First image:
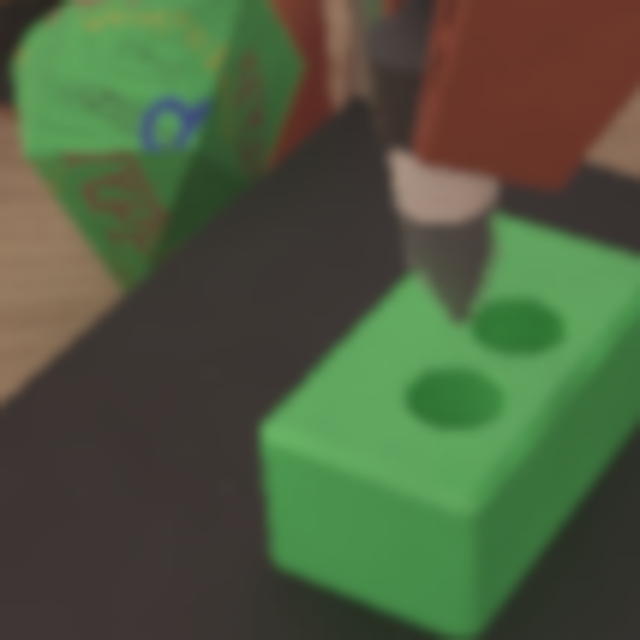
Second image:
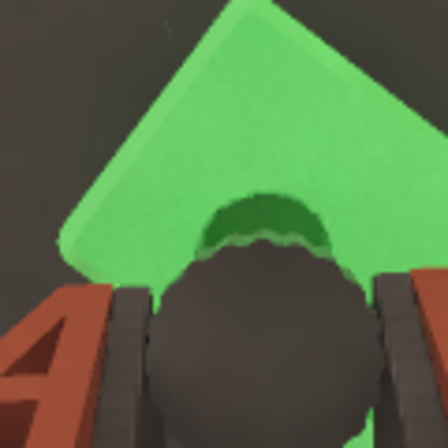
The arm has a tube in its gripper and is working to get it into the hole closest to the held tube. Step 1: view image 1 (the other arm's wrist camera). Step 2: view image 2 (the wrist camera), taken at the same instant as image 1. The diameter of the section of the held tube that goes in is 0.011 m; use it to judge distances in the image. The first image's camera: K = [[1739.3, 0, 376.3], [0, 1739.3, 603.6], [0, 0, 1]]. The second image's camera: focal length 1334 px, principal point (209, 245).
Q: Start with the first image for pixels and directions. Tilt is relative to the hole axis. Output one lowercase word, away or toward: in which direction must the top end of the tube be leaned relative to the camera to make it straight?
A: away

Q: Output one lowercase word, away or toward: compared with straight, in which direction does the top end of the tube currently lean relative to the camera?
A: toward

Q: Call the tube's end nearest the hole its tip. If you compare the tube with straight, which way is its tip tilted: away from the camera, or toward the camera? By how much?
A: Away from the camera, 2.4 degrees

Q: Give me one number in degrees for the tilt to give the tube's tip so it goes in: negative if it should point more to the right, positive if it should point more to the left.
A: +5.9°
